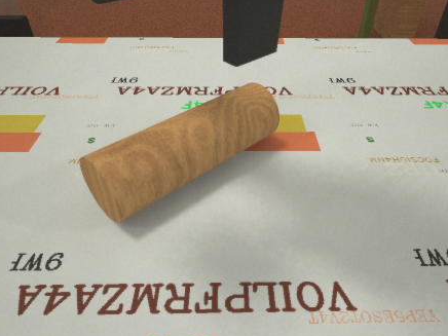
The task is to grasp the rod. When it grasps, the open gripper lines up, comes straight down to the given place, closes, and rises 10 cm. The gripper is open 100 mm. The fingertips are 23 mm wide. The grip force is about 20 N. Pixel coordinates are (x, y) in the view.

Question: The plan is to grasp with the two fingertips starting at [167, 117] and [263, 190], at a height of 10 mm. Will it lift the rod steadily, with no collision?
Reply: Yes
